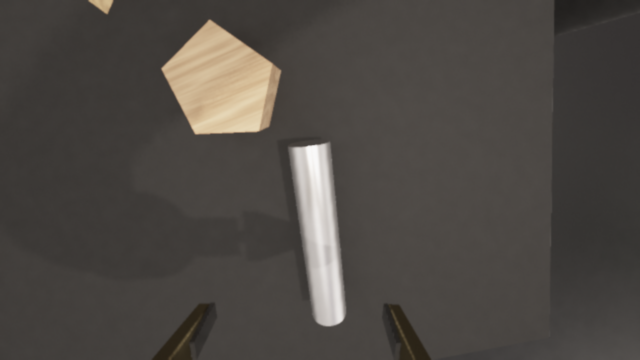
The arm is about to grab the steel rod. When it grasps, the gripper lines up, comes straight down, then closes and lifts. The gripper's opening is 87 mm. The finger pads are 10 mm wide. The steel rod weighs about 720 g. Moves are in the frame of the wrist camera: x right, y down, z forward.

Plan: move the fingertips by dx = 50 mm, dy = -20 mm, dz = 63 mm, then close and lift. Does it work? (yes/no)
no
